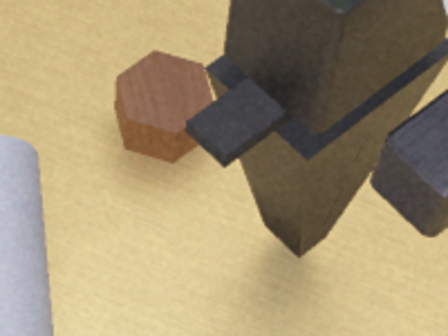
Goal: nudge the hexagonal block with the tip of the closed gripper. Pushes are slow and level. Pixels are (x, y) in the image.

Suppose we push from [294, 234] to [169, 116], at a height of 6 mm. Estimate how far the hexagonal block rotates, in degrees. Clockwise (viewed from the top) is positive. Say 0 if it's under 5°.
0
